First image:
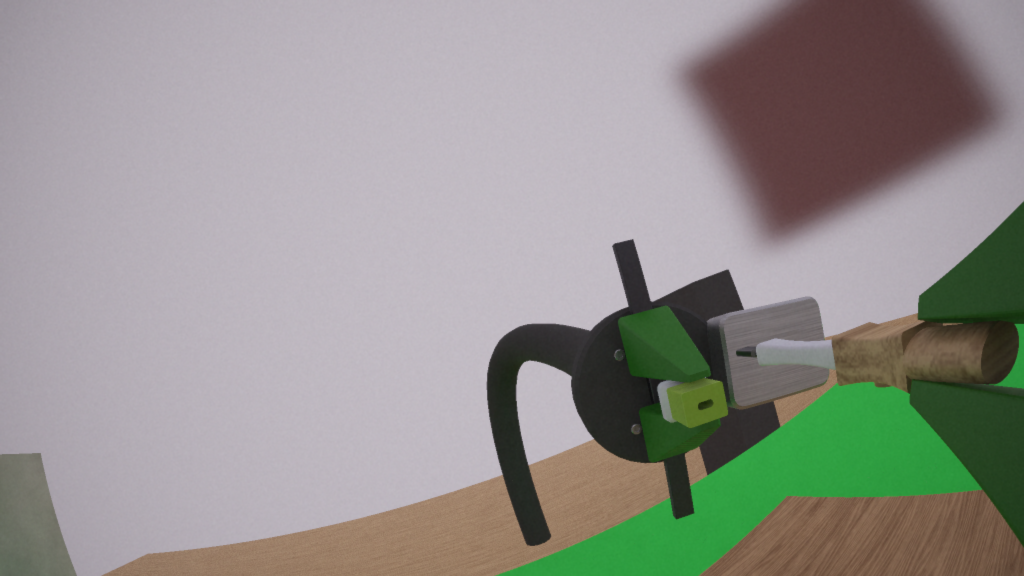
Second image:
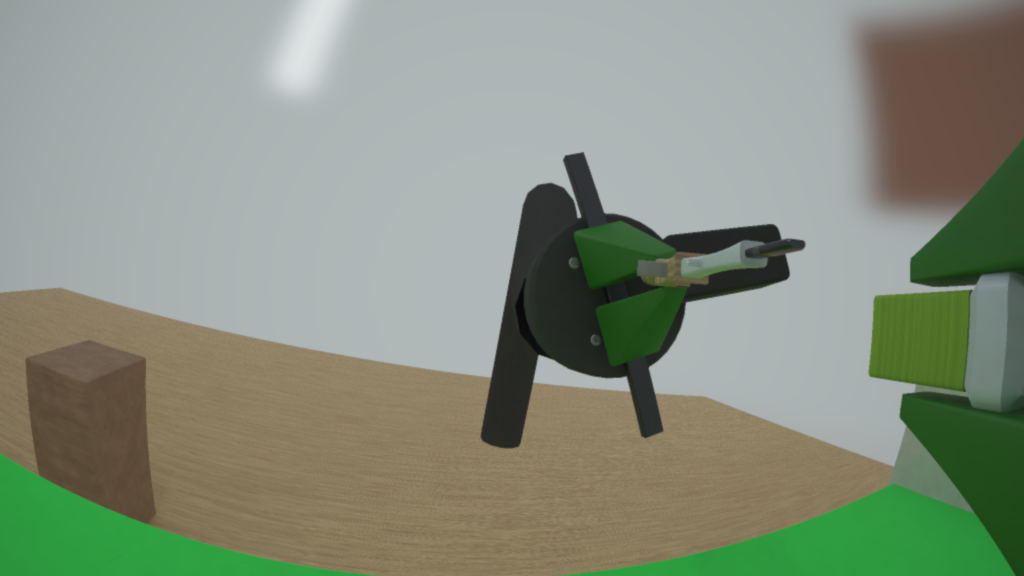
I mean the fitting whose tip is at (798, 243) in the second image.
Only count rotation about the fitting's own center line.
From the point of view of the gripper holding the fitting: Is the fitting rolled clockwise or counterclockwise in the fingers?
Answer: Counterclockwise
